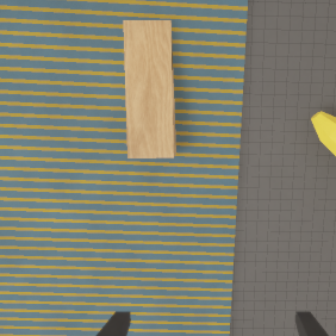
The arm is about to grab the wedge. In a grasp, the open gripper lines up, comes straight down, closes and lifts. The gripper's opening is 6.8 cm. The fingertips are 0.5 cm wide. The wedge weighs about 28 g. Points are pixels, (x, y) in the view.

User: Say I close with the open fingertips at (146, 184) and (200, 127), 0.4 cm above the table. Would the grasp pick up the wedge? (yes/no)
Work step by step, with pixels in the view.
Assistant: Way in: clear.
The fingers overlap it by 1.6 cm from their tips.
They only catch its edge, so the first finger pushes it aside.
Answer: no
